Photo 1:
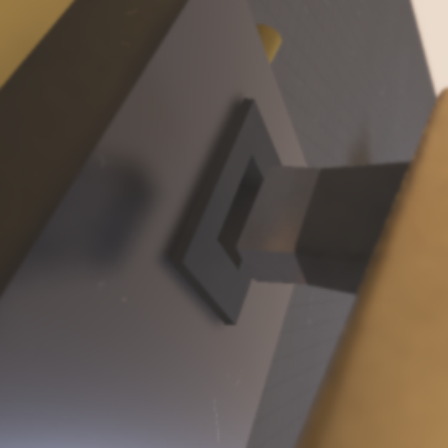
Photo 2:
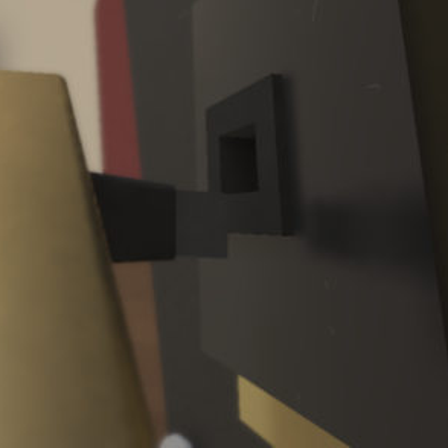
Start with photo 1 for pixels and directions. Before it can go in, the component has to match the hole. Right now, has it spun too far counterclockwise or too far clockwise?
clockwise
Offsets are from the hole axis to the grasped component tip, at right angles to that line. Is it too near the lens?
Yes
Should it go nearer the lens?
No
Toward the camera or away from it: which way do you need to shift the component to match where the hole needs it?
Away
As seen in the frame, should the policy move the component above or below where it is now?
Above
